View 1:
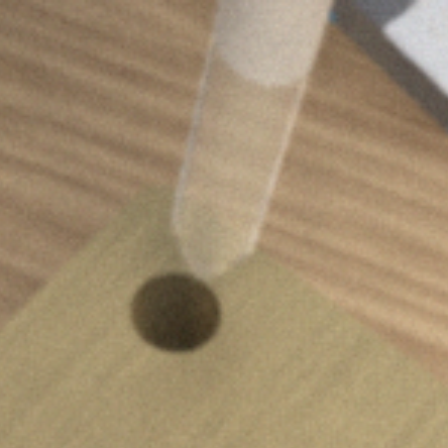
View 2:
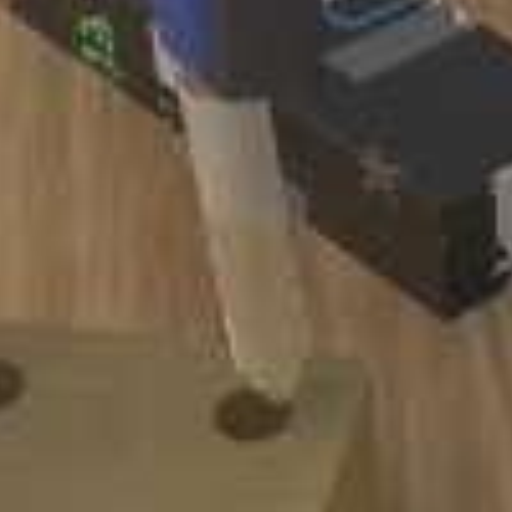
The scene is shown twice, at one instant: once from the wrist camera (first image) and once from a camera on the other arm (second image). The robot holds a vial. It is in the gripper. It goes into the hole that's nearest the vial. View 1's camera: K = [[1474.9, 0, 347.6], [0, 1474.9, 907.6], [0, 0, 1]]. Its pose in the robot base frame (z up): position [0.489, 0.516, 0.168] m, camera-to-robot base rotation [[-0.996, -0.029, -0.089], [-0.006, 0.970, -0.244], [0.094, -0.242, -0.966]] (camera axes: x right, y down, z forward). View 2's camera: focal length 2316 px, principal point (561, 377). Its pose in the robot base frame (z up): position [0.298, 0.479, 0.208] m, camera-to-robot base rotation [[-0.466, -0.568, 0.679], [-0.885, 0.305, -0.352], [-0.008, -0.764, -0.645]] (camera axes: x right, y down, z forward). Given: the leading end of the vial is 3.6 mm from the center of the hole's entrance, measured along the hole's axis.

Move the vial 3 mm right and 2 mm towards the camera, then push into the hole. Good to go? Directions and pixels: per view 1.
No. That move goes the wrong way. Swing the vial's top 8° left and 6° away from the camera, pivoting on its tip. Move the vial 3 mm left and 2 mm towards the camera. Then slide it straight in.
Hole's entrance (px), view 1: (175, 312)
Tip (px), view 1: (202, 270)
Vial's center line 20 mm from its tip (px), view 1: (235, 147)
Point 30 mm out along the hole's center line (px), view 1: (169, 89)
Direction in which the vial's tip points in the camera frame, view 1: [-0.24, 0.14, 0.96]
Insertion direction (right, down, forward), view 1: [-0.09, 0.24, 0.97]
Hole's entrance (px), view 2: (252, 414)
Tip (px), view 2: (279, 397)
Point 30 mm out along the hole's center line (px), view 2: (226, 204)
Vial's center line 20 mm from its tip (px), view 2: (257, 281)
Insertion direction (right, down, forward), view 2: [0.01, 0.76, 0.64]
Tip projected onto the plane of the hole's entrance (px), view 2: (282, 421)
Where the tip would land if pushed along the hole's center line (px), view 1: (202, 292)
